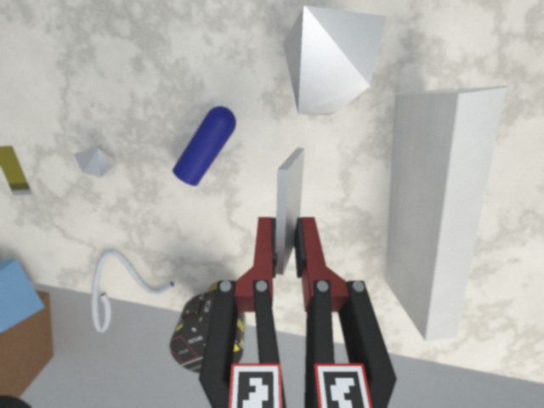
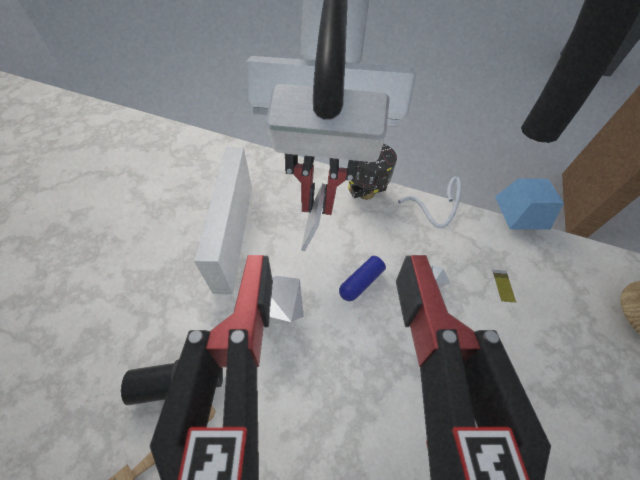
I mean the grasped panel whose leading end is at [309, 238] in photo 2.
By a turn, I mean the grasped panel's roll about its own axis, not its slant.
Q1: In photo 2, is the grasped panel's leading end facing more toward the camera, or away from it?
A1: Toward
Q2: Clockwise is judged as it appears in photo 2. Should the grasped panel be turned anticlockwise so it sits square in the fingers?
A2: Yes
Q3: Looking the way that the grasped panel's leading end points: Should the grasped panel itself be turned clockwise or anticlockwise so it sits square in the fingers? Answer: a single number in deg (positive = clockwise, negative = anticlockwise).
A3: 17
